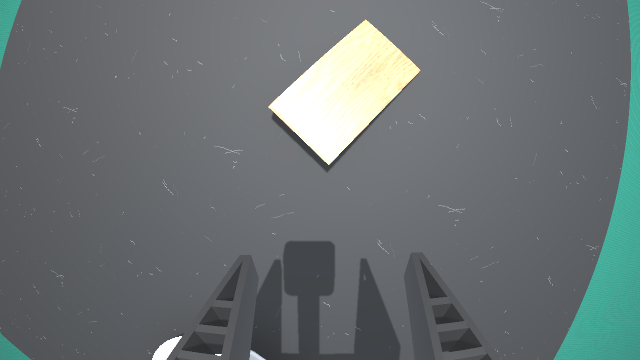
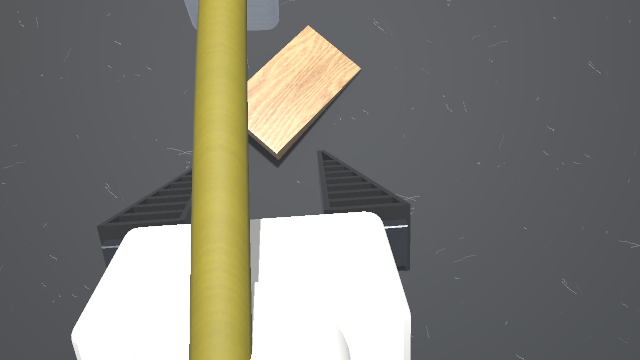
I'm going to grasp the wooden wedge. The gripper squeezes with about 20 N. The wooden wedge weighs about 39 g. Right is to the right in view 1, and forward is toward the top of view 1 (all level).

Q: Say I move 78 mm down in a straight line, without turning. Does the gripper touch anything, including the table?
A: No
